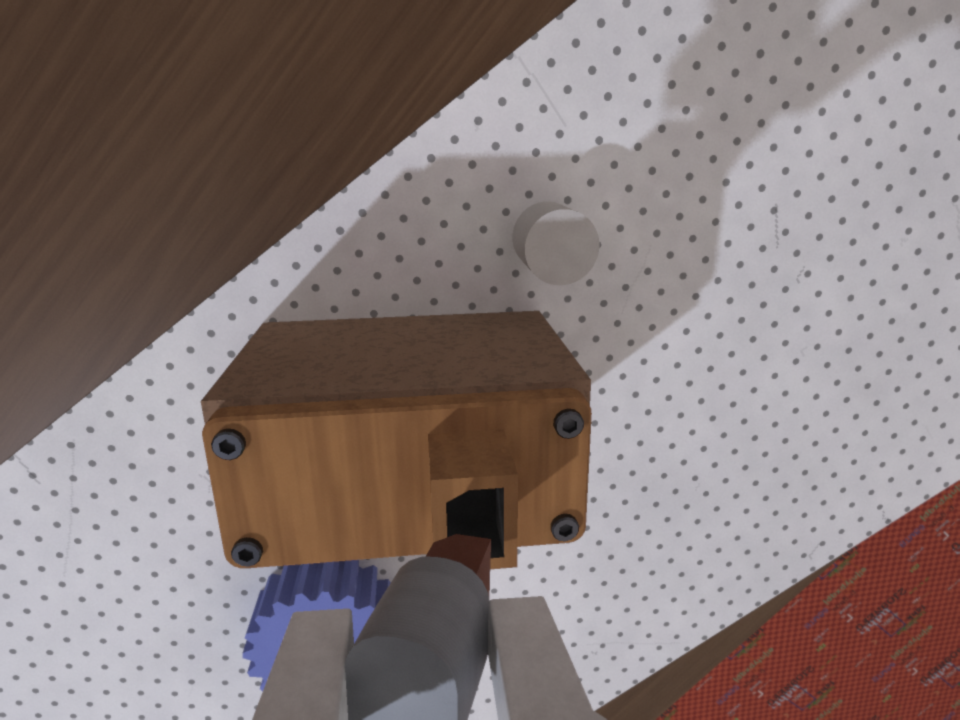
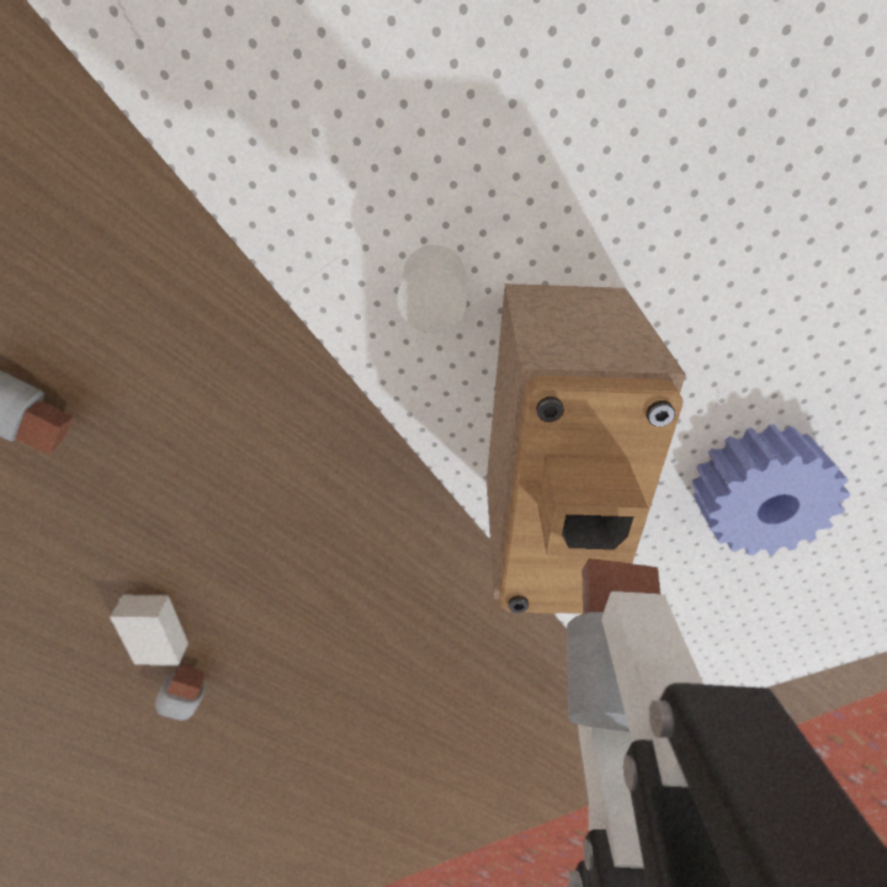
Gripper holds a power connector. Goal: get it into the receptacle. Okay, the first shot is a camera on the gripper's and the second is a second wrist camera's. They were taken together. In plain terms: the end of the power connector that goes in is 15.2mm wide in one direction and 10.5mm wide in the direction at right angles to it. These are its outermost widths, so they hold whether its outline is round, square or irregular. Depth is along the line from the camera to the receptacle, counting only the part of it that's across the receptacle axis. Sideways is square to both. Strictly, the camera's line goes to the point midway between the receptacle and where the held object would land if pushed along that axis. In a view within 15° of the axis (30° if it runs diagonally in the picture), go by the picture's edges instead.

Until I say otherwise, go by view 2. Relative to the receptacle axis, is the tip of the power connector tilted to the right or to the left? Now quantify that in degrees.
right, 12°
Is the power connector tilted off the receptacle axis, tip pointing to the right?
yes
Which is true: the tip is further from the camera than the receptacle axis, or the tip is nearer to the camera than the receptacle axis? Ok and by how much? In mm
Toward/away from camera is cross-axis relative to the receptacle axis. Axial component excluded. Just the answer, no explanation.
further, 4 mm
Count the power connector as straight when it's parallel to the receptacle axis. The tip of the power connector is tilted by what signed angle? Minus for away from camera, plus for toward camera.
+16°
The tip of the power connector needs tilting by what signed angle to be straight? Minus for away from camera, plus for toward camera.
-16°
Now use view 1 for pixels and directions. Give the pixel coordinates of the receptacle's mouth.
(475, 525)
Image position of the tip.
(461, 571)
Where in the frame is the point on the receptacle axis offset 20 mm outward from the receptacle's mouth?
(487, 598)
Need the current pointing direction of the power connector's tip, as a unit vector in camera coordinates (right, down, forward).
[0.23, -0.25, 0.94]
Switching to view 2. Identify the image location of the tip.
(616, 571)
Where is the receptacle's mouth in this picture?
(595, 532)
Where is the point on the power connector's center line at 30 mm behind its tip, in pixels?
(625, 715)
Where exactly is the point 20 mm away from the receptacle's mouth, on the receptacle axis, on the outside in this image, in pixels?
(615, 601)
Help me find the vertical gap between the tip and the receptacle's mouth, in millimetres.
9 mm
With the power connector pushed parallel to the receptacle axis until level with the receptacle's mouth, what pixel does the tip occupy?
(608, 543)
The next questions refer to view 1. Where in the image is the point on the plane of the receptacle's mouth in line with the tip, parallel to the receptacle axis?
(458, 542)
